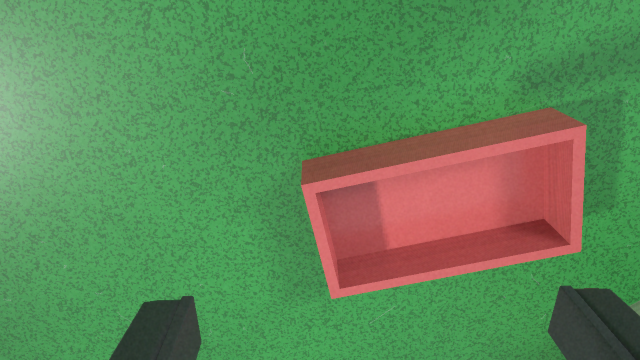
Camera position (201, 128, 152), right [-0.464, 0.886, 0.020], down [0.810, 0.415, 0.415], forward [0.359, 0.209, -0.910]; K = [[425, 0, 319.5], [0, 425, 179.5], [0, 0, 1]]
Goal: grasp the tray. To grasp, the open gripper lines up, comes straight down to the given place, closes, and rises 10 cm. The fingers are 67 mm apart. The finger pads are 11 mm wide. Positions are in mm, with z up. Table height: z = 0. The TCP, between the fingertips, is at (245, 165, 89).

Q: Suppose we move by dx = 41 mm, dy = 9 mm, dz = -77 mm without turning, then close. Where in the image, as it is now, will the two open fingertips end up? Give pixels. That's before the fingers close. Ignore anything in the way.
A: (230, 258) and (400, 254)

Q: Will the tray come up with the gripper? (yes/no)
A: no
